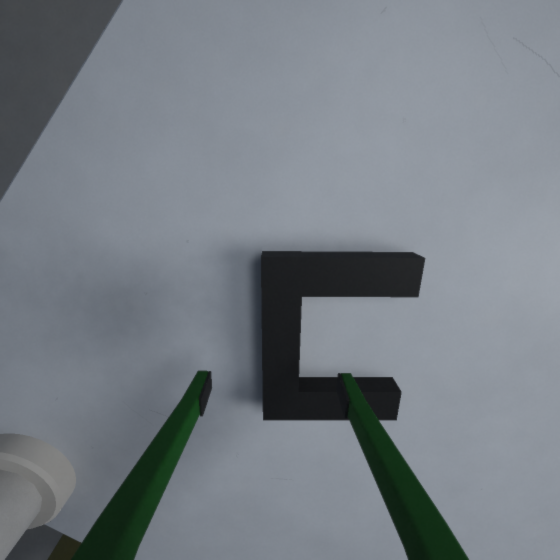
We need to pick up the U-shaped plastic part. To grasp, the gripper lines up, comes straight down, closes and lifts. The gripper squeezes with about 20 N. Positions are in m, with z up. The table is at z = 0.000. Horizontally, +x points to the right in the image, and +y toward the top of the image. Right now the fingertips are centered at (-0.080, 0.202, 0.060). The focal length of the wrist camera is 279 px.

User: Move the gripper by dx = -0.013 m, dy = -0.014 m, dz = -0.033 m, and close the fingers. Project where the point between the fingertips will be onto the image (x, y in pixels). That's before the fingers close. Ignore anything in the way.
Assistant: (255, 365)

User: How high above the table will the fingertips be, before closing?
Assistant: 0.028 m

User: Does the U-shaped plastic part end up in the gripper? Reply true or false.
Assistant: false

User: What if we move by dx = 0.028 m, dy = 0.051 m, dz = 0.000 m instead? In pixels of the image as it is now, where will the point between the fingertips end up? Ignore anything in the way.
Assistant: (332, 289)

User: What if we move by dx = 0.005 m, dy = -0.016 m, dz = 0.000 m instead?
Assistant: (283, 405)

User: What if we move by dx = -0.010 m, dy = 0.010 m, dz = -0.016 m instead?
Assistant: (258, 347)

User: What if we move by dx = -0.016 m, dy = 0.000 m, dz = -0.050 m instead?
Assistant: (252, 333)

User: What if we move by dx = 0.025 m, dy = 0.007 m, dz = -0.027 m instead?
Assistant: (315, 341)

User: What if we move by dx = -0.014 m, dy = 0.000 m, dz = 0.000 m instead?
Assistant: (248, 380)

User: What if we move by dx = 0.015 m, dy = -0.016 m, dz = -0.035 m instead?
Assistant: (297, 366)
